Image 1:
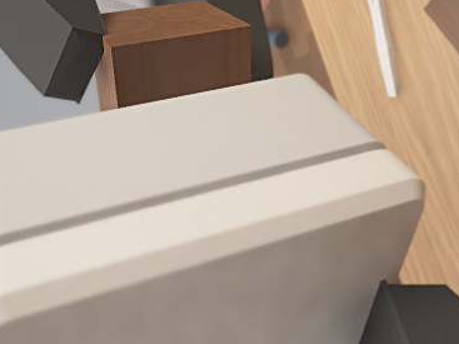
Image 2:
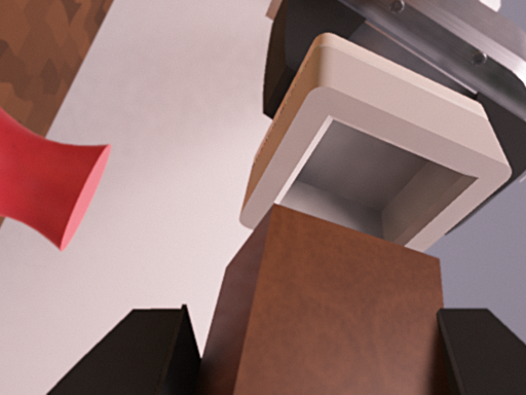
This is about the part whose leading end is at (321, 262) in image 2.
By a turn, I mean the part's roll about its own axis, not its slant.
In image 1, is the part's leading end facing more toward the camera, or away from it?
toward
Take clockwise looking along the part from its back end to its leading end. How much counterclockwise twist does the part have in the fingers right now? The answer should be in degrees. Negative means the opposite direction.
-24
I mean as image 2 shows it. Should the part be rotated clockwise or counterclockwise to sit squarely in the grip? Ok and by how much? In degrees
counterclockwise, 24 deg
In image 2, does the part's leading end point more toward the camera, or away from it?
away
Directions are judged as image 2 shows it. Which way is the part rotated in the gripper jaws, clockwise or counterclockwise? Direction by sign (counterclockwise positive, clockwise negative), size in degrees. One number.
-24
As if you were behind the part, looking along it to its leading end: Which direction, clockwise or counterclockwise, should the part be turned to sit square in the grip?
counterclockwise
